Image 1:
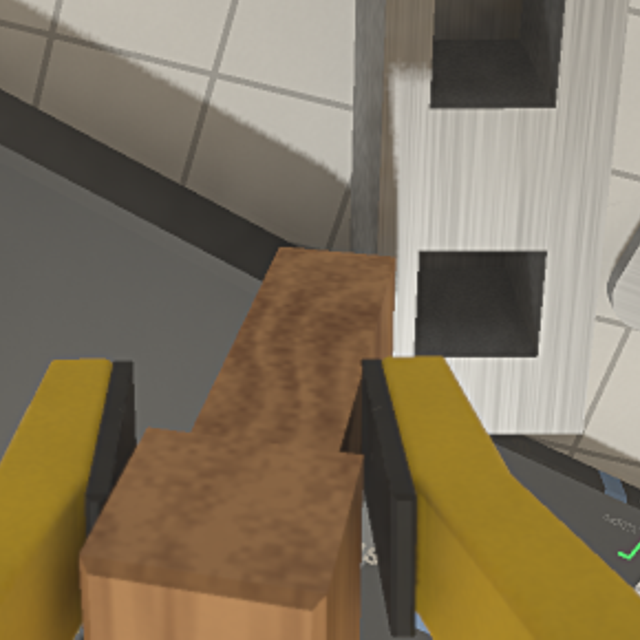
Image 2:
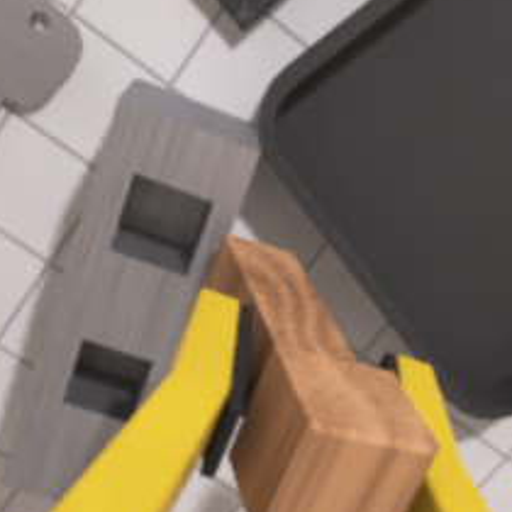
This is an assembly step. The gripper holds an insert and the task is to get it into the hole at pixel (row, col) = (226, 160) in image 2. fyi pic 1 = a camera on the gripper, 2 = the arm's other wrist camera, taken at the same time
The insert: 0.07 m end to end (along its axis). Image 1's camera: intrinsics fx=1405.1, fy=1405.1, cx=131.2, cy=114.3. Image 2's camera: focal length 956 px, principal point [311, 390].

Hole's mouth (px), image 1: [479, 304]
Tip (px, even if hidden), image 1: [337, 301]
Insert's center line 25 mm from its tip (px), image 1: [301, 402]
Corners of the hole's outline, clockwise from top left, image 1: [418, 250], [547, 250], [537, 357], [413, 357]
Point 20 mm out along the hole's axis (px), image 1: [507, 397]
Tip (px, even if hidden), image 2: [245, 274]
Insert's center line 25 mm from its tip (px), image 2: [274, 336]
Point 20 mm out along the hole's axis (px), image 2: [153, 253]
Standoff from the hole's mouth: 3.2 mm
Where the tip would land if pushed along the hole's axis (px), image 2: [245, 269]
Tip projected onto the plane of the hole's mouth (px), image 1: [335, 288]
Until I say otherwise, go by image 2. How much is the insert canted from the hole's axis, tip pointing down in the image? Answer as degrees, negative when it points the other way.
-9.5
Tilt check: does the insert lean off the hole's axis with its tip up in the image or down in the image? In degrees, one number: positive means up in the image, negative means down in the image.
9.5
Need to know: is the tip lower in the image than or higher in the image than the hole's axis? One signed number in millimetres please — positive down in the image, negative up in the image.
9.1
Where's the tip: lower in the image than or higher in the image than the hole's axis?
Lower
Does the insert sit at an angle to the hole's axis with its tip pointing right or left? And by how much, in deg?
10.3 deg left
